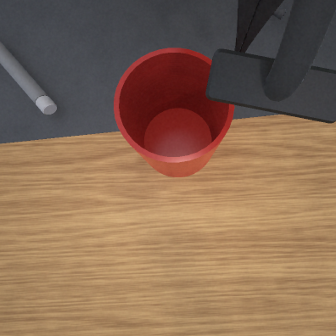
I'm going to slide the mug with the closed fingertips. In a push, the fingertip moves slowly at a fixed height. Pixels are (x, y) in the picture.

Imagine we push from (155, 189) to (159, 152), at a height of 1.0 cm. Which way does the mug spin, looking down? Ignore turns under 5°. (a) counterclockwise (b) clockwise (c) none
b
